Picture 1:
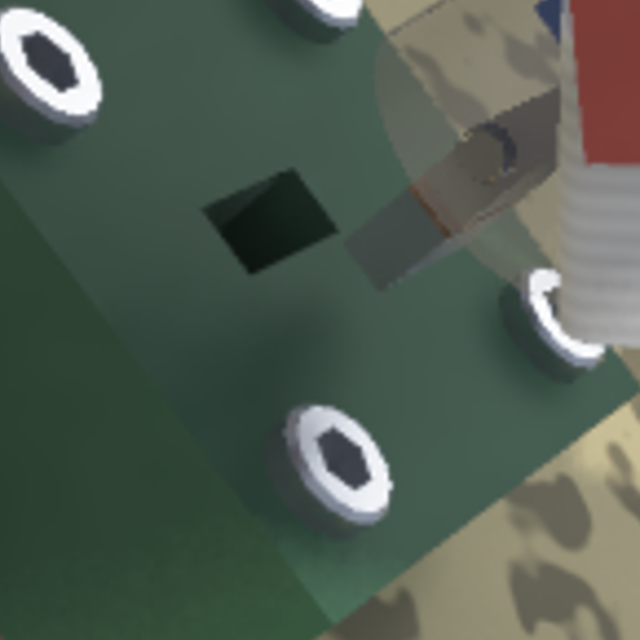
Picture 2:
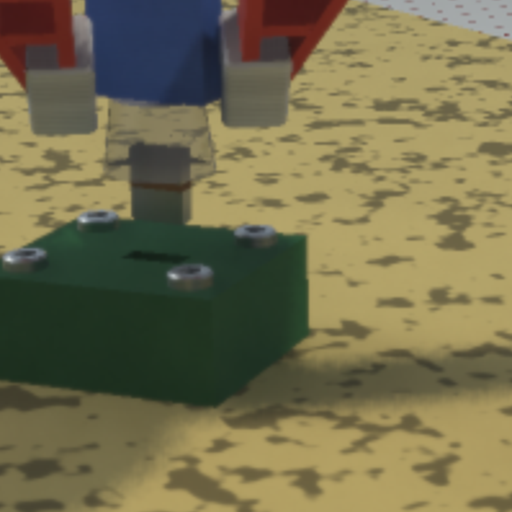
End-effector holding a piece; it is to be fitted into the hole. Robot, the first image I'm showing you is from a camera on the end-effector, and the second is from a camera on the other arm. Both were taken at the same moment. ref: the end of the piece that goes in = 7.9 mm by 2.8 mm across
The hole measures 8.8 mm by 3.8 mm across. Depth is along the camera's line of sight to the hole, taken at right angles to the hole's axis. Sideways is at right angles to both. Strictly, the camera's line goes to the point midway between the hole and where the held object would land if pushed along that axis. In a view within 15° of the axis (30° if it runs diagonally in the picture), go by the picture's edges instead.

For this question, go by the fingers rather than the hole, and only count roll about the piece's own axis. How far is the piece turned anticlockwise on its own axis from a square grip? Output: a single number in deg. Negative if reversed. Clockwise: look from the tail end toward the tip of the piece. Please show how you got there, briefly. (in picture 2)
Across its tip, its midline runs from (136, 216) to (187, 222)
Square in the fingers, that would run from (133, 220) to (190, 218)
So it's rolled about 29° clockwise
Final answer: -29

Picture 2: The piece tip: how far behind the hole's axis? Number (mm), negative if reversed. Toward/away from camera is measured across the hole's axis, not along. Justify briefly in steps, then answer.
Picture 2: tip at (162, 219), hole at (156, 257)
Picture 1: tip at (399, 248), hole at (272, 220)
Let g be the gap along the axis, d the offset away from picture 2's camera, and s the offset to the right in picture 2
s ≈ 1.1 mm
In picture 2 it looks 5.0 mm out along the axis: 0.96 g + 0.27 d = 5.0
In picture 1 it looks 4.6 mm across the axis (down is positive): 0.94 d + 0.34 s = 4.6
Solving: g = 3.9 mm, d = 4.5 mm
Final answer: 4.5

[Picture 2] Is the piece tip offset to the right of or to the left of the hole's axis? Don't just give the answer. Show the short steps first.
Tip at (162, 219), hole at (156, 257)
Gap along the axis ≈ 4.0 mm
Pushed straight in, it lands at (163, 247)
Its miss has a component of 8.0 px to the right
Scale that way ≈ 7.26 px/mm
Offset = 8.0 / 7.26 = 1.1 mm
Final answer: Right

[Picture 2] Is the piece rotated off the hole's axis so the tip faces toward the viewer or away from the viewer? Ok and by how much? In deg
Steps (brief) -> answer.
If it were straight, the piece would be seen about 75° from end-on
It's seen about 74° from end-on
Its tail end leans 75 - 74 = 1° toward the viewer, so its tip points away from the viewer
Final answer: Away, 1°
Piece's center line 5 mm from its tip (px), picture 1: (472, 188)
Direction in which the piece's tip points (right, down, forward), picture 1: [-0.72, 0.48, 0.50]
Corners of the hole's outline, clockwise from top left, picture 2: (121, 258), (133, 250), (191, 256), (179, 263)
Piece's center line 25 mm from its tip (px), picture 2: (154, 35)
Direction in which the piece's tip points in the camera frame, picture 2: [0.00, 0.89, 0.45]
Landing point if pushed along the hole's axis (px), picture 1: (341, 294)
